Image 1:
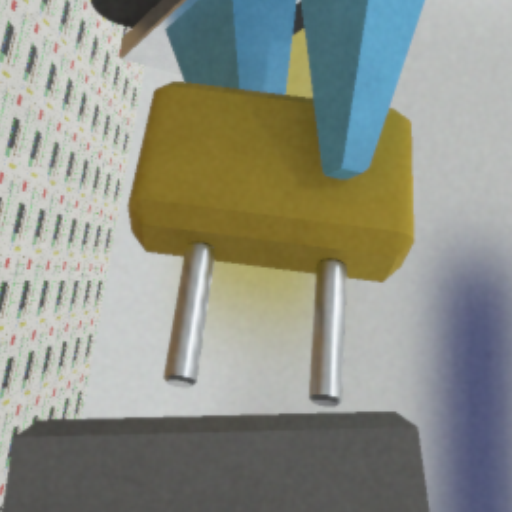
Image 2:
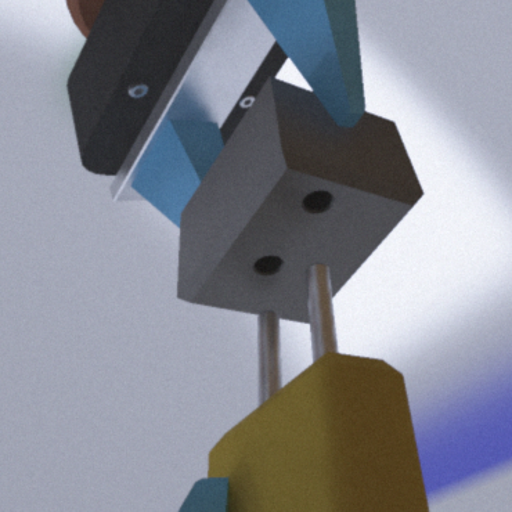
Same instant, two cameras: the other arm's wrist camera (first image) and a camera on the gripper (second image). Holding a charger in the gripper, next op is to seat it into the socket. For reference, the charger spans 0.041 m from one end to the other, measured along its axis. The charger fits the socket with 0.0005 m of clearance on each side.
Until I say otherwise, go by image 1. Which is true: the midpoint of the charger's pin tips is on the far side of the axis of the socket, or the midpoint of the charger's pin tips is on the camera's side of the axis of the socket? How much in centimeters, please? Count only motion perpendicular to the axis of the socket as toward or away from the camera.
Far side, 0.42 cm

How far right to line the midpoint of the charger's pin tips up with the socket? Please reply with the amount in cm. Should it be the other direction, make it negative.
-0.91

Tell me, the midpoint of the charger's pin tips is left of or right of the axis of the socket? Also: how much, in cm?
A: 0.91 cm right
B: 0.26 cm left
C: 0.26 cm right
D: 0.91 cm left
A

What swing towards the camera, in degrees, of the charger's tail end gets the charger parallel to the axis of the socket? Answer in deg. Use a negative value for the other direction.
0

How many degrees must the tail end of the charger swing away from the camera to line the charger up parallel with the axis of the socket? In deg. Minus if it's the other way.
0

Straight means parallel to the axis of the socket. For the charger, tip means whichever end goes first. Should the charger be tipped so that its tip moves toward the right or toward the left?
Its tip should move toward the right.

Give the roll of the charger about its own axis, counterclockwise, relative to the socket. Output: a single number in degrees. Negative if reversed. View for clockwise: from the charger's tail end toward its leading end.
1

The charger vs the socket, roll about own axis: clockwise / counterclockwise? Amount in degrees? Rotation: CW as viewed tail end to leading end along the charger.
Counterclockwise, 1°

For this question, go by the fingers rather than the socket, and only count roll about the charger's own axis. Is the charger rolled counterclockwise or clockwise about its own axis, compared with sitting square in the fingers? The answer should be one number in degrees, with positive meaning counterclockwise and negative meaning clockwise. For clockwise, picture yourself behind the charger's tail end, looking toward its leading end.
-29
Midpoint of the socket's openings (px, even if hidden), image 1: (178, 433)
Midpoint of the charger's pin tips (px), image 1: (252, 393)
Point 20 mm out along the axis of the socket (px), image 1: (184, 264)
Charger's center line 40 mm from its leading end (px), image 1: (280, 119)
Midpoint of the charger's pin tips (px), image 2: (291, 292)
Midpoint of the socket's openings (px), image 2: (292, 235)
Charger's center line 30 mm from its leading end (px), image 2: (303, 492)
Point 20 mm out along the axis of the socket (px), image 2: (308, 340)
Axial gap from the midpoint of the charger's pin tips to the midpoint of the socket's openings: 0.50 cm
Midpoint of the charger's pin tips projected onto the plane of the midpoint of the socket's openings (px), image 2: (288, 268)
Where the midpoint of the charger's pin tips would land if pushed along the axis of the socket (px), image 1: (252, 438)

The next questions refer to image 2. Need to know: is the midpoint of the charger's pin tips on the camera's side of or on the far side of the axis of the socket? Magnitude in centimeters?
Far side, 0.99 cm

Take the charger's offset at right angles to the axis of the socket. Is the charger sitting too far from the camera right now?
Yes
